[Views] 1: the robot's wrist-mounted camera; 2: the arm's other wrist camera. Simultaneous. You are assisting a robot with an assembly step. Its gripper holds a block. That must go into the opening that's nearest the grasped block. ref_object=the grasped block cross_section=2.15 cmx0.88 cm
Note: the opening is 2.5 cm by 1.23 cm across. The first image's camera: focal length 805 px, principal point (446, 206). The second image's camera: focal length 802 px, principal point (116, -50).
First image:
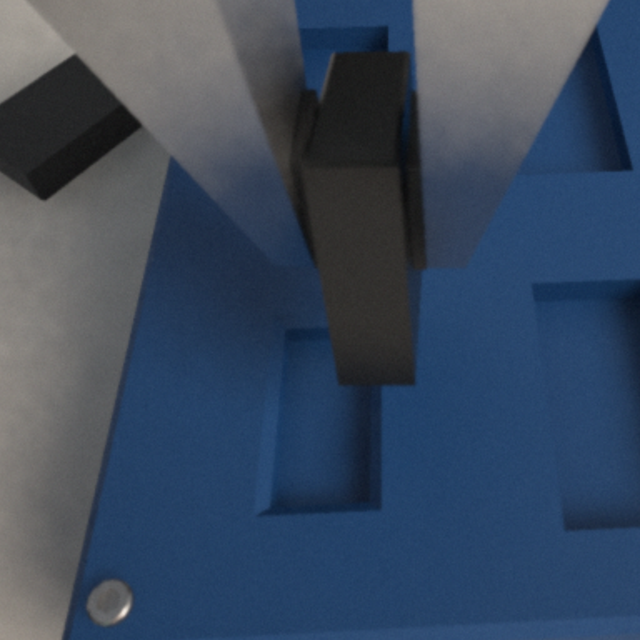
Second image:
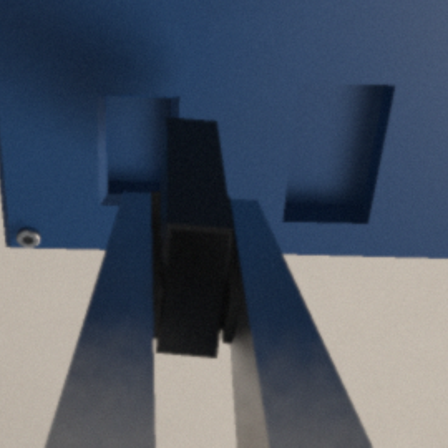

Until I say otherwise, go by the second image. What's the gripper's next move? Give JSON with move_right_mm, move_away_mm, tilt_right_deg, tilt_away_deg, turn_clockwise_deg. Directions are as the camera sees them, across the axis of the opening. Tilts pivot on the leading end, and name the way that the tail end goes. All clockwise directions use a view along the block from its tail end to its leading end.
{"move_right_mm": -8.9, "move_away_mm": 5.6, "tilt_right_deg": 0, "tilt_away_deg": 13, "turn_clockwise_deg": -4}
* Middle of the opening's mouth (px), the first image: (323, 404)
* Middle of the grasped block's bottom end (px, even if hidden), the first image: (384, 319)
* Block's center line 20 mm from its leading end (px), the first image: (371, 193)
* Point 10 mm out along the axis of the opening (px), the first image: (313, 368)
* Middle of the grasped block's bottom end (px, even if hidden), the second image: (186, 172)
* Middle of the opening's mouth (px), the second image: (137, 153)
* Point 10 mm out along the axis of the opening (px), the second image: (137, 191)
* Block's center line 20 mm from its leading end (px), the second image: (190, 242)
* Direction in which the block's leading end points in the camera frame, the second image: [0.05, -0.27, 0.96]
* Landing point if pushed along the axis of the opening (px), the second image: (183, 130)
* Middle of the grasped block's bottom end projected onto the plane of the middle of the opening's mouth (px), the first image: (389, 360)
